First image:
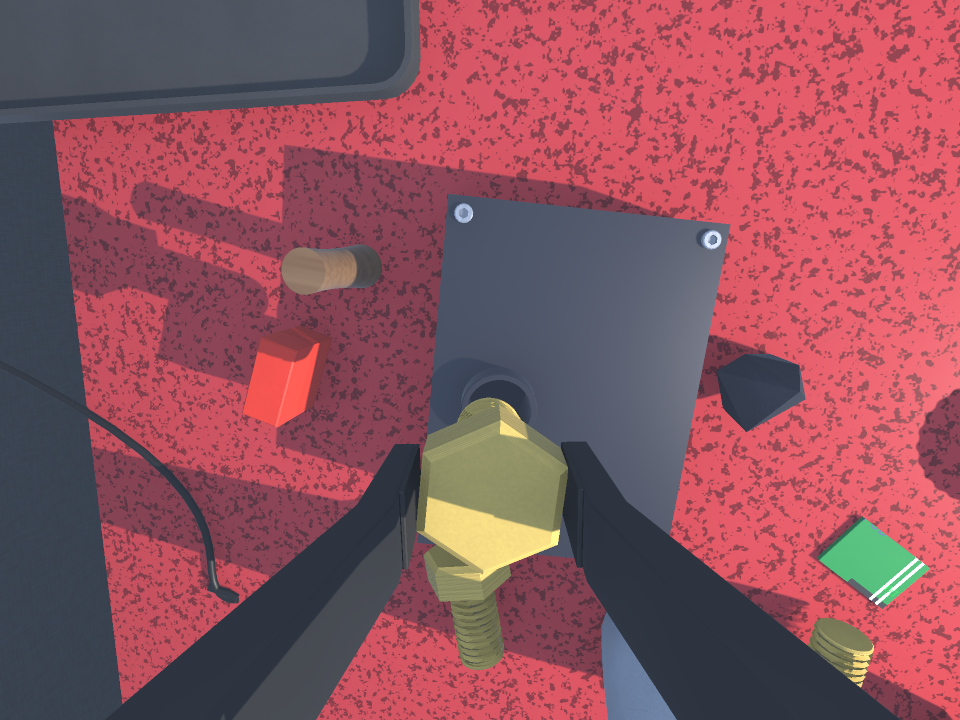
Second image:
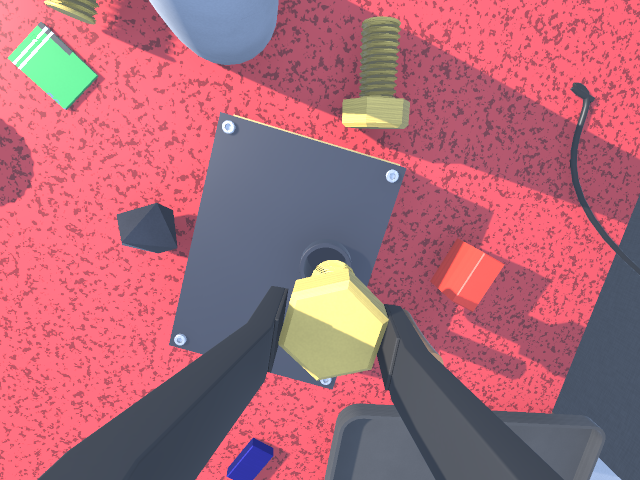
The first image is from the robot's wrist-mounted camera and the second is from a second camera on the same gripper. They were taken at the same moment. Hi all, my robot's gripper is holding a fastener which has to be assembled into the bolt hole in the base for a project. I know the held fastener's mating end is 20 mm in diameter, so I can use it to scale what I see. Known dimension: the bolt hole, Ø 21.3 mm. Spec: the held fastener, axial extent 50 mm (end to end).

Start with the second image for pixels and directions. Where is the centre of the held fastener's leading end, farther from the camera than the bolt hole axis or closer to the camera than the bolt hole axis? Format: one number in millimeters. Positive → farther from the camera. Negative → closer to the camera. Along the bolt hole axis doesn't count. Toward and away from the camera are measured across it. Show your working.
The second image: tip at x=333, y=280, bolt hole at x=325, y=269
The first image: tip at x=488, y=427, bolt hole at x=499, y=411
Let g be the gap along the axis, d the offset away from the second image's camera, and s the offset to the right in the second image
s ≈ 3.5 mm
In the second image it looks 4.8 mm out along the axis: 0.29 g + 0.96 d - 0.03 s = 4.8
In the first image it looks 4.7 mm out along the axis: 0.3 g - 0.95 d + 0.06 s = 4.7
Solving: g = 15.9 mm, d = 0.3 mm
So: +0.3
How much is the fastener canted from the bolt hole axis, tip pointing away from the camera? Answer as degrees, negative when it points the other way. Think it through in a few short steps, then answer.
If it were straight, the fastener would be seen about 19° from end-on
It's seen about 19° from end-on
Its tail end leans 19 - 19 = 0°
So: 0
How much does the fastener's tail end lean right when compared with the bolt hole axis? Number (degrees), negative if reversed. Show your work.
Tip at x=333, y=280
50 mm back along its center line: x=332, y=334
If it were straight, that would be at x=333, y=332
The difference has a component of 0.7 px left
At about 3.24 px/mm, that's 0.7 / 3.24 = 0.2 mm
Its tail end leans asin(0.2 / 50) = 0° that way
So: 0
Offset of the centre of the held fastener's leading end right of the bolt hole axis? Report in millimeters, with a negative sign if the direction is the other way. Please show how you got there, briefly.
Tip at x=333, y=280, bolt hole at x=325, y=269
Gap along the axis ≈ 15.7 mm
Pushed straight in, it lands at x=332, y=269
Its miss has a component of 7.3 px right
Scale that way ≈ 2.09 px/mm
Offset = 7.3 / 2.09 = 3.5 mm
So: +3.5
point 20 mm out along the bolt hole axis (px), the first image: x=500, y=432
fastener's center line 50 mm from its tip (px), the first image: x=491, y=503
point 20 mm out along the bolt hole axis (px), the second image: x=324, y=282
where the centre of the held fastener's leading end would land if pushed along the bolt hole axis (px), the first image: x=488, y=411
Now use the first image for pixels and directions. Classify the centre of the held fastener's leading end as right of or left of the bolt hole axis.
left
